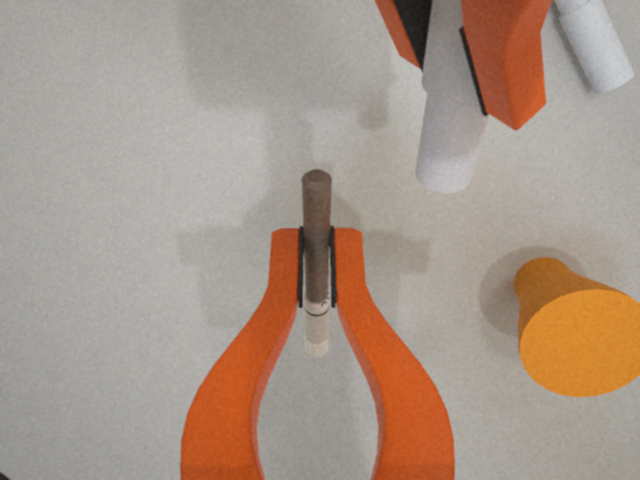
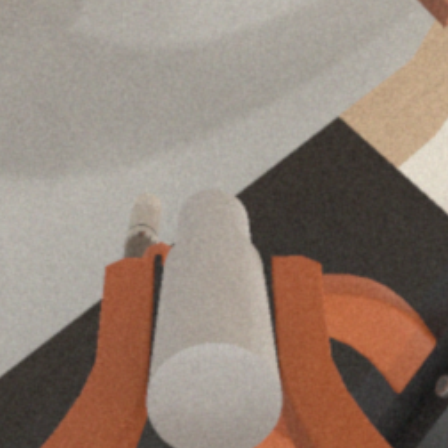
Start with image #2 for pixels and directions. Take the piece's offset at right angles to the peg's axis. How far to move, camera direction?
24.6 mm away from the camera.
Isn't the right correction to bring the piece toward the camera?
No
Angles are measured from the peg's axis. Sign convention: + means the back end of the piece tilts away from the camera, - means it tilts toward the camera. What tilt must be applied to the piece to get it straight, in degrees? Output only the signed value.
-3
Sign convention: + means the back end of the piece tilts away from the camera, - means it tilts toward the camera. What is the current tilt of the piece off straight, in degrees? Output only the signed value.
+3
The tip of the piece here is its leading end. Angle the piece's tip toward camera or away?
away
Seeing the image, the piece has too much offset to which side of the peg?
The right
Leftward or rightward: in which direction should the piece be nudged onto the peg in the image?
Leftward
